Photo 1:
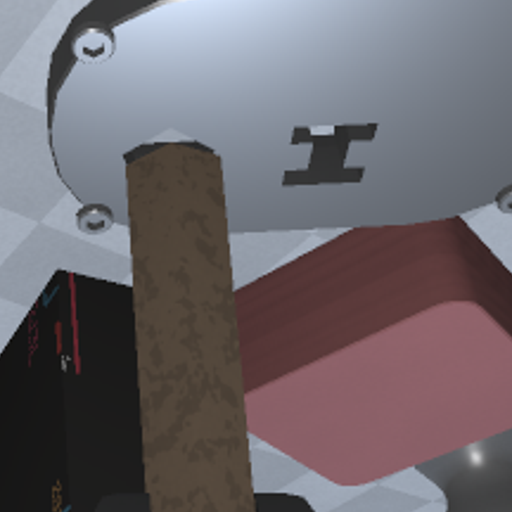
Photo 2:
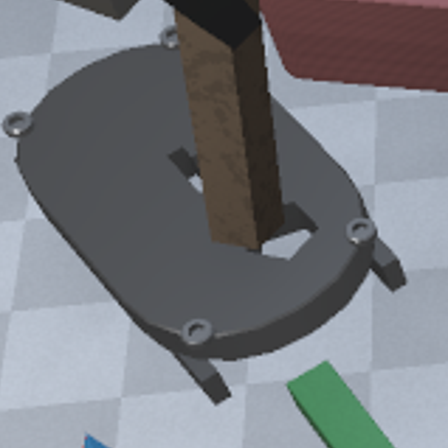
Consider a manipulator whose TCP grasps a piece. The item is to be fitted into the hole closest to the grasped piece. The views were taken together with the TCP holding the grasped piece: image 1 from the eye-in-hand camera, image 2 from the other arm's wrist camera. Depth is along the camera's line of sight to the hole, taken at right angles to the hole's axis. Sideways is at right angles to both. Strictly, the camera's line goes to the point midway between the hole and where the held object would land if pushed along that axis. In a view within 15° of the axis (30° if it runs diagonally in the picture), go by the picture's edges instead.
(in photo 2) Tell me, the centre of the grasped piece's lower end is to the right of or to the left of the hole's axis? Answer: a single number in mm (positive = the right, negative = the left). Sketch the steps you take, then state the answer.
Leading end at (244, 224), hole at (279, 230)
Gap along the axis ≈ 5.3 mm
Pushed straight in, it lands at (254, 246)
Its miss has a component of 29.0 px to the left
Scale that way ≈ 6.58 px/mm
Offset = 29.0 / 6.58 = 4.4 mm
Answer: -4.4
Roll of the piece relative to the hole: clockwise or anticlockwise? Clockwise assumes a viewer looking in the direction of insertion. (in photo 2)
Anticlockwise
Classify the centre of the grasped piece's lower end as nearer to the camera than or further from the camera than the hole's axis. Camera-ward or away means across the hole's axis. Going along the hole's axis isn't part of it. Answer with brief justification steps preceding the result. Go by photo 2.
Photo 2: leading end at (244, 224), hole at (279, 230)
Photo 1: leading end at (173, 168), hole at (167, 163)
Let g be the gap along the axis, d the offset away from photo 2's camera, and s the offset to the right in photo 2
s ≈ -4.4 mm
In photo 2 it looks 2.8 mm out along the axis: 0.69 g + 0.73 d + 0.01 s = 2.8
In photo 1 it looks 0.6 mm across the axis (right is positive): 0.93 d - 0.37 s = 0.6
Solving: g = 5.3 mm, d = -1.1 mm
Answer: Nearer
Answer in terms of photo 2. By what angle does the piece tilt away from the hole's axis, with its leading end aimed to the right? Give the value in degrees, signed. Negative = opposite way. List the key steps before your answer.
Leading end at (244, 224)
30 mm back along its center line: (221, 63)
If it were straight, that would be at (174, 82)
The difference has a component of 50.3 px to the right
At about 7.46 px/mm, that's 50.3 / 7.46 = 6.7 mm
Its tail end leans asin(6.7 / 30) = 13° that way, so its leading end points to the left
Answer: -13
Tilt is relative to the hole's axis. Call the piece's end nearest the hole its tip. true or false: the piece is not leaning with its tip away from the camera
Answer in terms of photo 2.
true
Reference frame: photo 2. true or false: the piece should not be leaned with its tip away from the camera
false
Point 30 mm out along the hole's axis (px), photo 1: (194, 361)
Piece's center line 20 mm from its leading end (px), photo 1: (186, 323)
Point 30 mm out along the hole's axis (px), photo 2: (215, 93)
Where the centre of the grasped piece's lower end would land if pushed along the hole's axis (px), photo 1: (169, 137)
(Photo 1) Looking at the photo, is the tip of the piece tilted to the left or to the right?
To the right.
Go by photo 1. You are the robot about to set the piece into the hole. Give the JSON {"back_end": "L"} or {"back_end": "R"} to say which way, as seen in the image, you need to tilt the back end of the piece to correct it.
{"back_end": "R"}
